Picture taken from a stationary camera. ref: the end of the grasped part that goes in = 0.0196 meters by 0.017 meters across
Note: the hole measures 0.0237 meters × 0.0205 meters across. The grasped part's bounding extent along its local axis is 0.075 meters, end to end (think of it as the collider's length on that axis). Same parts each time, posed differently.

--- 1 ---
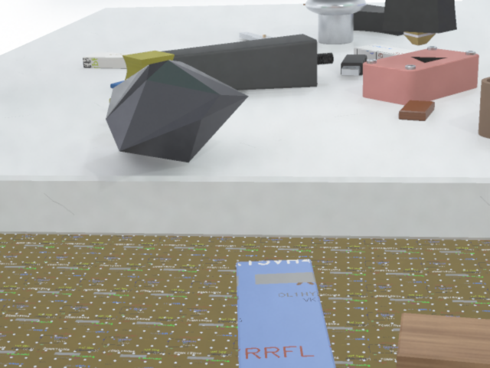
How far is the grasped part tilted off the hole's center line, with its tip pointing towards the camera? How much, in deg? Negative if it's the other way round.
2

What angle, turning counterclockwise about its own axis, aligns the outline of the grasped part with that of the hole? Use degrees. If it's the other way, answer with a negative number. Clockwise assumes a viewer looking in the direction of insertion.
-3

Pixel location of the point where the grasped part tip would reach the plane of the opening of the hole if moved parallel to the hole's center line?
(418, 59)

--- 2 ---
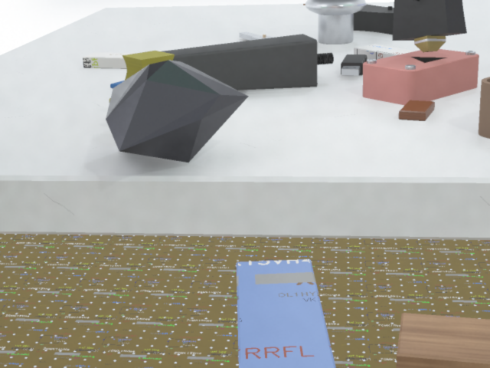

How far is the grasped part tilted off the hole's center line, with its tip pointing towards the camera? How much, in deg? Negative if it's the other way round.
13

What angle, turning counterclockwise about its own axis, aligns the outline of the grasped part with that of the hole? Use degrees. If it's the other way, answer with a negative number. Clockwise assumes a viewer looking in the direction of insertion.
-2

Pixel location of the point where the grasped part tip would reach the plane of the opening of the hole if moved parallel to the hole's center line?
(429, 59)

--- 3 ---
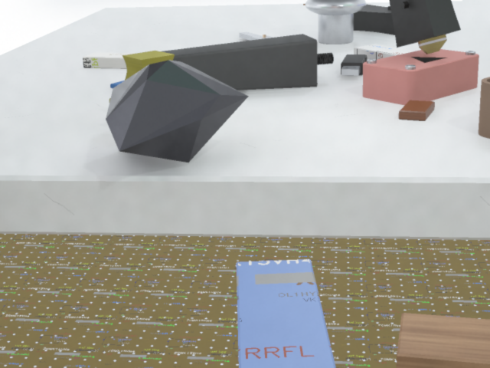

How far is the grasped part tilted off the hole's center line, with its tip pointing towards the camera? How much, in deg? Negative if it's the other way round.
10

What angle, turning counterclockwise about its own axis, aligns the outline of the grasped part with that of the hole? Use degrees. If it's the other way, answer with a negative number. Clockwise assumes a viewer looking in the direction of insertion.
16

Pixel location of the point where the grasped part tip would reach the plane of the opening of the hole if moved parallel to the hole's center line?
(431, 58)

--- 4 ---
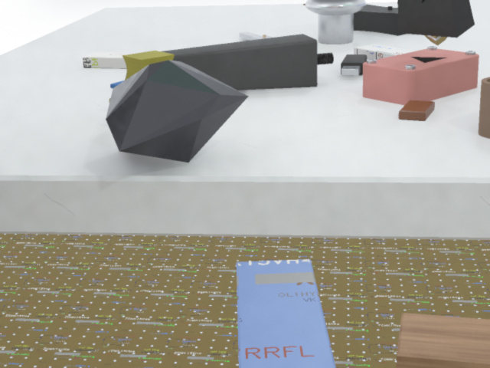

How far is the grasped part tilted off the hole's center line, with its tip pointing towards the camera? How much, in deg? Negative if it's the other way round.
-13

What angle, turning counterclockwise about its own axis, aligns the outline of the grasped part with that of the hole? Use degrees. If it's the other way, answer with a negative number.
-3

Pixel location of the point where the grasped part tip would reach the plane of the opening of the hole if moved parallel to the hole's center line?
(437, 59)

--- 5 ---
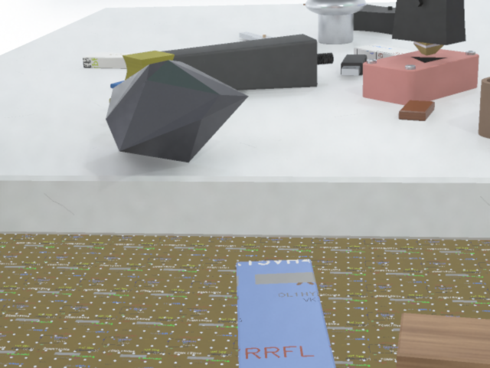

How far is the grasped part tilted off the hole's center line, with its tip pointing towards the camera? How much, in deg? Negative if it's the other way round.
0

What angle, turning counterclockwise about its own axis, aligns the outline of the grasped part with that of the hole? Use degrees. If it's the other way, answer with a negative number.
0

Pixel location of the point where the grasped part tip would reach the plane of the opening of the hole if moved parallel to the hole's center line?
(427, 59)

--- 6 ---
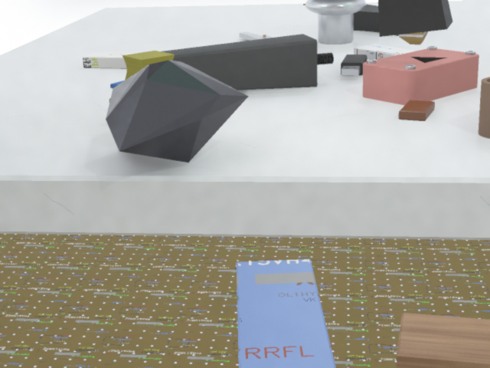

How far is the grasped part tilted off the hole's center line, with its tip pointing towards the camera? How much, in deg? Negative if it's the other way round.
-4

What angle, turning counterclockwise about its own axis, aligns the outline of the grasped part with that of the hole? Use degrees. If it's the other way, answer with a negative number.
-26

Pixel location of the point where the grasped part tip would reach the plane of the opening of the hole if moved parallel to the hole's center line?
(417, 60)

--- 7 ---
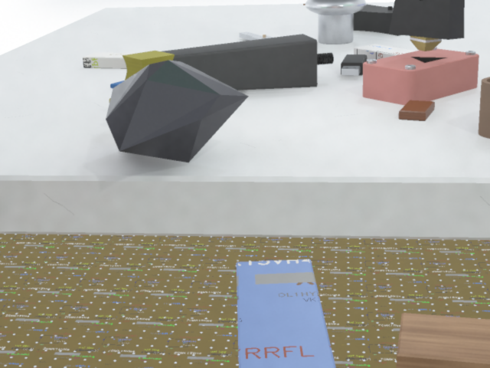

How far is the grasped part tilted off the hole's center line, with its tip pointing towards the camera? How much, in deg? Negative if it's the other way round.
4

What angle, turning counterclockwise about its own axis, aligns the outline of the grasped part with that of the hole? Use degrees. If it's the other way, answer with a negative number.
-7

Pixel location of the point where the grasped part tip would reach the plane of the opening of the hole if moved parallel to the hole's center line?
(424, 60)
